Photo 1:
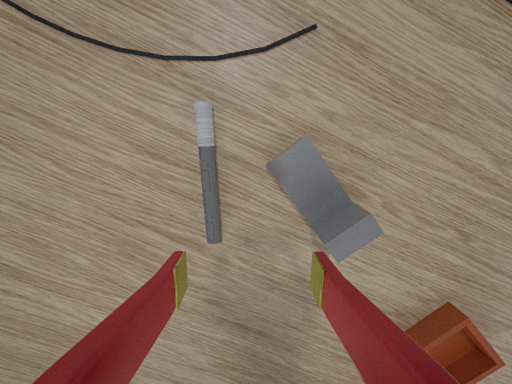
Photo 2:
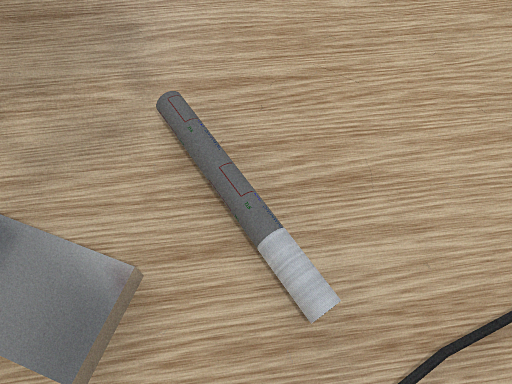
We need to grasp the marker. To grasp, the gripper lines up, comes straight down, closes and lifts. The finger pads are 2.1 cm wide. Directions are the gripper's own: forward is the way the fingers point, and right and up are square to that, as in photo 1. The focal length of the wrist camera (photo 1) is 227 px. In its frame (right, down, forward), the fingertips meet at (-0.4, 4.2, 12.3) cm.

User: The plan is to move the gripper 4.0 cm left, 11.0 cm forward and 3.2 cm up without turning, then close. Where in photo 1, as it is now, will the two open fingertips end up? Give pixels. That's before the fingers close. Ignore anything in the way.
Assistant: (175, 176) and (244, 177)

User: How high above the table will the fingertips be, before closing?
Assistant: 1.5 cm

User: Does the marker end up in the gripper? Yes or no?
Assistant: No
